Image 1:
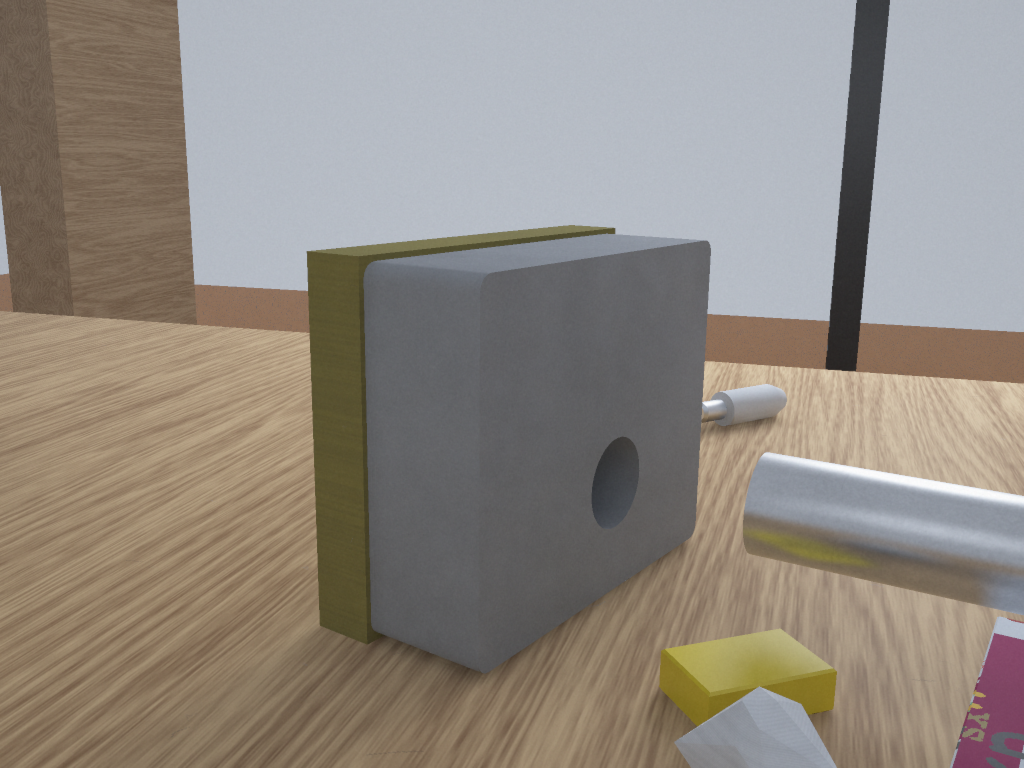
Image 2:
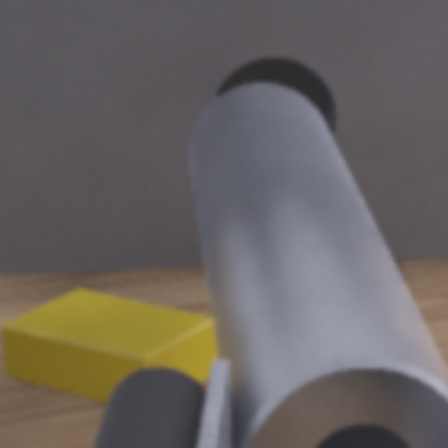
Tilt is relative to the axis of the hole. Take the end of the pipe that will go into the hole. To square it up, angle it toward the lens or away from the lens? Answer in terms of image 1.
Away from the lens
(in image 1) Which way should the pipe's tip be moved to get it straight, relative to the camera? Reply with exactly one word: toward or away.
away
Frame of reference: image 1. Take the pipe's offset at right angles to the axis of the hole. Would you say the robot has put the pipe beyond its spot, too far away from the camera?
No
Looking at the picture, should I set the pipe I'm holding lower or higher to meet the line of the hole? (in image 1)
lower
